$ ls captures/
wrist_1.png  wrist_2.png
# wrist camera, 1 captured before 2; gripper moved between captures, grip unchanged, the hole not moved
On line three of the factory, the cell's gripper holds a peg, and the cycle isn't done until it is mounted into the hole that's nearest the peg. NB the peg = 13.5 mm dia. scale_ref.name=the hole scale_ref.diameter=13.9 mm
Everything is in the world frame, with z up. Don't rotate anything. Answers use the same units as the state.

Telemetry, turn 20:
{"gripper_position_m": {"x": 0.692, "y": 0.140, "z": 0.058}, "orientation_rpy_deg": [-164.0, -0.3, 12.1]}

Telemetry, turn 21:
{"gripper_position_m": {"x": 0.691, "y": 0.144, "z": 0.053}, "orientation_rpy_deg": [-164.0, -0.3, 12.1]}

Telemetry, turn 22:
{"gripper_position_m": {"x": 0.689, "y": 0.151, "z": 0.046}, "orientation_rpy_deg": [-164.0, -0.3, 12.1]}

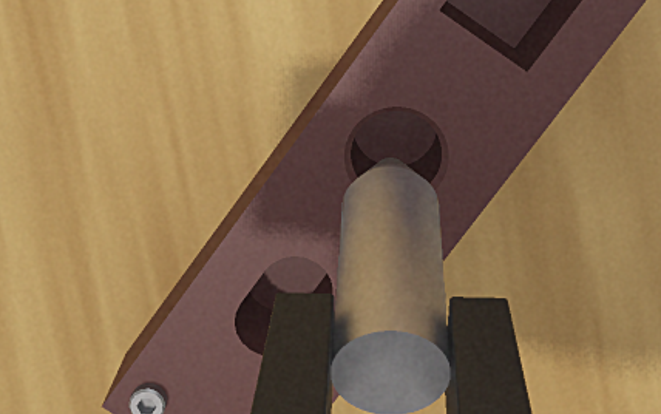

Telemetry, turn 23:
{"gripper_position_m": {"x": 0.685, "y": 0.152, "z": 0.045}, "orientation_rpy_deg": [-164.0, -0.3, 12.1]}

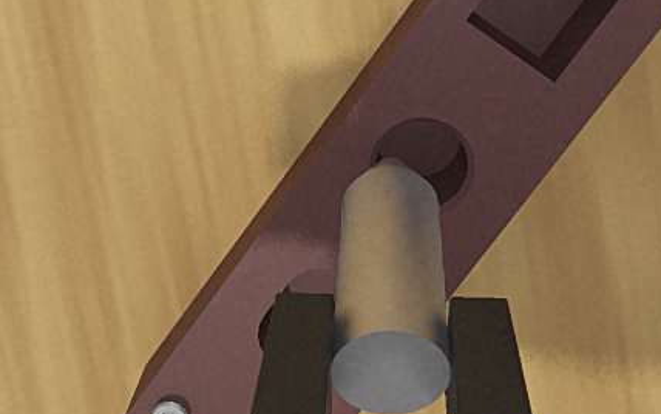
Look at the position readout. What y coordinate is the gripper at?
0.152 m
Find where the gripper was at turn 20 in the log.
{"x": 0.692, "y": 0.140, "z": 0.058}
